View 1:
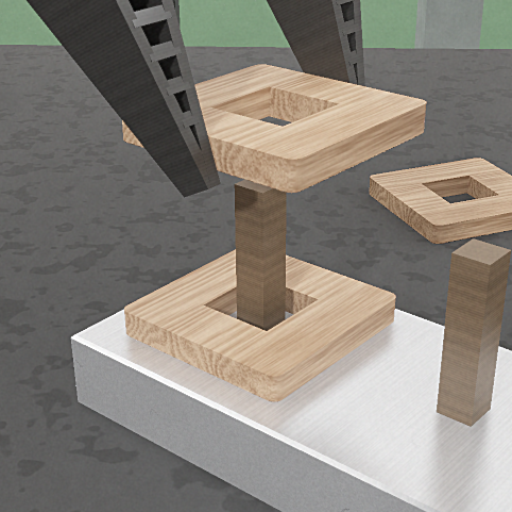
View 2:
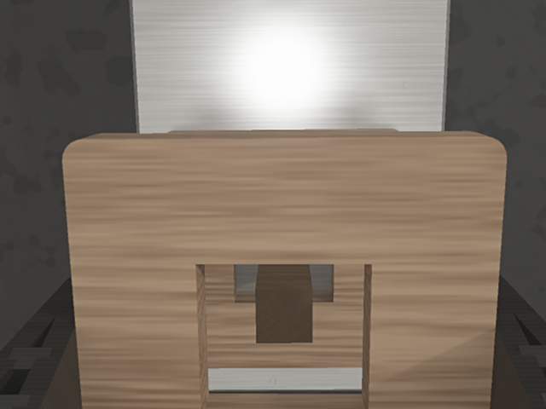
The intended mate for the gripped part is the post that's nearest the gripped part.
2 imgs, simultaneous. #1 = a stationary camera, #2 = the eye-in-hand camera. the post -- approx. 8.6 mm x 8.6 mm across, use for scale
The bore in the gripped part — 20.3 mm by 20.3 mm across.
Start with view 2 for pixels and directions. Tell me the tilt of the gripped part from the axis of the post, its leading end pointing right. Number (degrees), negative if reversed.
1
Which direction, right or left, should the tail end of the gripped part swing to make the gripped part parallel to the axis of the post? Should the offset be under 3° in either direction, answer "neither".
neither
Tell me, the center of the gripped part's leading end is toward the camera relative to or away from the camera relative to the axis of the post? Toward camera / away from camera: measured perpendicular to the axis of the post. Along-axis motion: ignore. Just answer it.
toward
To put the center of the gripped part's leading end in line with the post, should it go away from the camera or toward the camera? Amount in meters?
away, 0.004 m
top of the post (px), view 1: [260, 183]
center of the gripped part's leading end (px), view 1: [275, 136]
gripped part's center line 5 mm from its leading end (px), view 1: [275, 114]
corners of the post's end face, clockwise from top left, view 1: [234, 184], [258, 173], [286, 182], [262, 193]
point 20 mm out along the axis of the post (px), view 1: [260, 99]
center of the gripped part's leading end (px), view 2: [284, 322]
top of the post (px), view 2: [284, 316]
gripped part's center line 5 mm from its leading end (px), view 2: [284, 338]
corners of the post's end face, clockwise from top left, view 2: [255, 289], [312, 289], [312, 343], [256, 343]
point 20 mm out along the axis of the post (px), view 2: [284, 382]
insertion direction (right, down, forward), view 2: [0.01, -0.21, 0.98]
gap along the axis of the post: 0.012 m
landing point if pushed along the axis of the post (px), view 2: [284, 289]
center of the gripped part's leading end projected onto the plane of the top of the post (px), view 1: [274, 187]
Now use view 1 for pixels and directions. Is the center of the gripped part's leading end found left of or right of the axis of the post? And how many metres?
right, 0.003 m
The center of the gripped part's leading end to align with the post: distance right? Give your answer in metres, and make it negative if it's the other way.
-0.003
